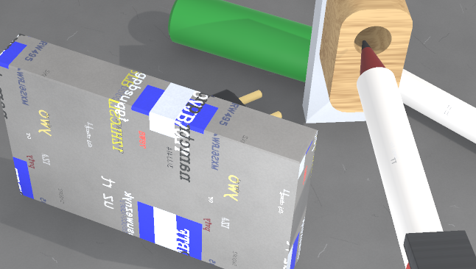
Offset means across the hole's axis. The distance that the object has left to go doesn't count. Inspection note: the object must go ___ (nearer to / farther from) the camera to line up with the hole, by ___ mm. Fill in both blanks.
Farther from, 4.0 mm

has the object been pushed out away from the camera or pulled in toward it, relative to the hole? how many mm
pulled in toward the camera, 4.0 mm

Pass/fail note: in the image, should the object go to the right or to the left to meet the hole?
To the right

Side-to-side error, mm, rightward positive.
-3.9 mm

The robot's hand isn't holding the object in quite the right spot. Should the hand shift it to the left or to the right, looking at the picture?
It should shift it to the right.
